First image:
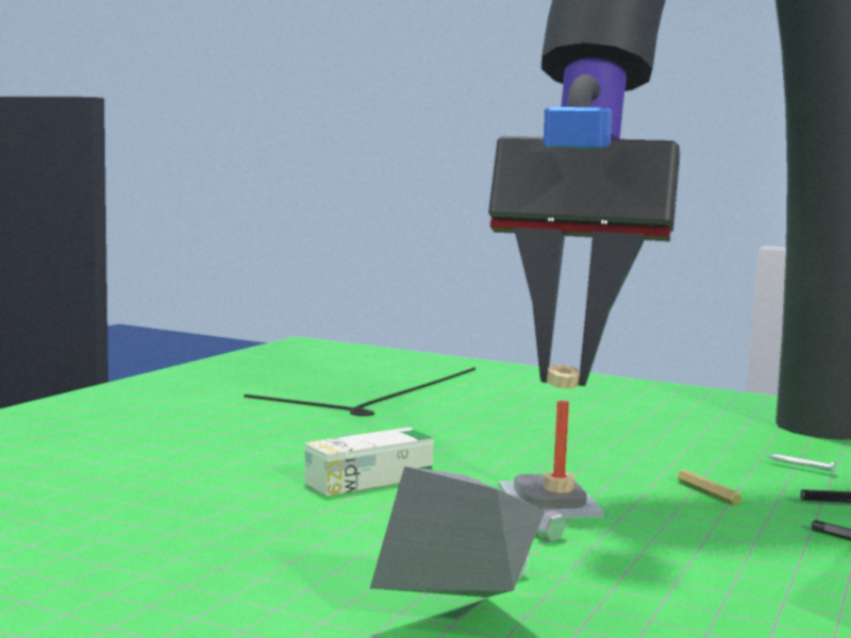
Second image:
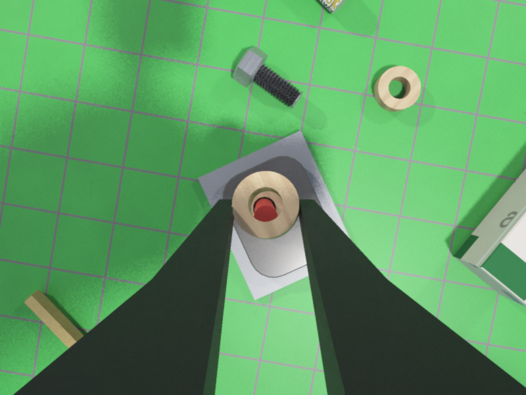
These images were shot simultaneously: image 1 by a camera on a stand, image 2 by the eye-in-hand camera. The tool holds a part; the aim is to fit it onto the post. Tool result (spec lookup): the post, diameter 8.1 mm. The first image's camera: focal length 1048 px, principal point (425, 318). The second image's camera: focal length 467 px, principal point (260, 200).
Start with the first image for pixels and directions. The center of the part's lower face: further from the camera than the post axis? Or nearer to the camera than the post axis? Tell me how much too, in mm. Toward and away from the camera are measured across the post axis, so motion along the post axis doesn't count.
nearer, 4 mm
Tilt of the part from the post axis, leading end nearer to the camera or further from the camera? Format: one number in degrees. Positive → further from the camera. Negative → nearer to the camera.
11
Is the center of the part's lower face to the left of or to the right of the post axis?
left
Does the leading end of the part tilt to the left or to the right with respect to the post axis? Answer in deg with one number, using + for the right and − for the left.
-4
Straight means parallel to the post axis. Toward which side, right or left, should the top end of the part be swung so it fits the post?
left
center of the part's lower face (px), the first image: (562, 382)
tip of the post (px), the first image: (563, 401)
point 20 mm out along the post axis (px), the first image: (564, 370)
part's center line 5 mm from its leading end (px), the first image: (563, 375)
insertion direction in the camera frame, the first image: [-0.03, 0.99, 0.15]
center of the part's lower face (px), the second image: (267, 207)
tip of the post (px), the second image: (265, 217)
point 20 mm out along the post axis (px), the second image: (266, 223)
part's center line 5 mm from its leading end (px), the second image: (266, 205)
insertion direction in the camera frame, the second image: [0.00, -0.05, 1.00]
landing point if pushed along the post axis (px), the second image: (266, 205)
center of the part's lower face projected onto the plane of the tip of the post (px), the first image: (561, 402)
